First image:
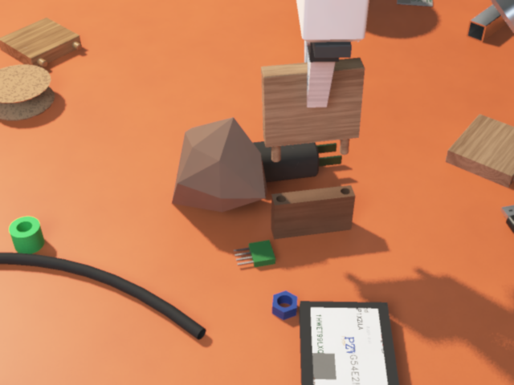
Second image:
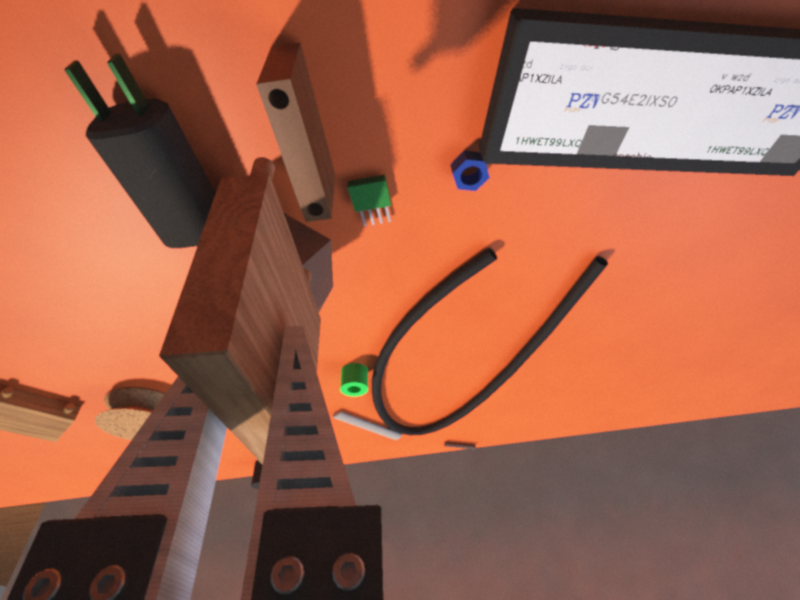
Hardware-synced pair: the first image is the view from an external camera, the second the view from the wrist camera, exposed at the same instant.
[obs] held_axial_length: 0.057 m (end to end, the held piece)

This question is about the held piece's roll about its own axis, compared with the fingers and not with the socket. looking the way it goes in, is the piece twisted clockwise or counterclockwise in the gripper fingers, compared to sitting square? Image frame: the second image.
counterclockwise
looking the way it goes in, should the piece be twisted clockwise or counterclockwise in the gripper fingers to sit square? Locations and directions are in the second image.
clockwise
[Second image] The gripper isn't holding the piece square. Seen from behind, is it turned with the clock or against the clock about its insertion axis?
It's turned against the clock.
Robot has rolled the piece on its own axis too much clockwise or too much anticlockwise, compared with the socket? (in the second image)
clockwise
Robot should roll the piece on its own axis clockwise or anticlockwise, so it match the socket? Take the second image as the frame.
anticlockwise
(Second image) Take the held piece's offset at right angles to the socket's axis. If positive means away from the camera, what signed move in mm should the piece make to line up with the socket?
-3.3 mm
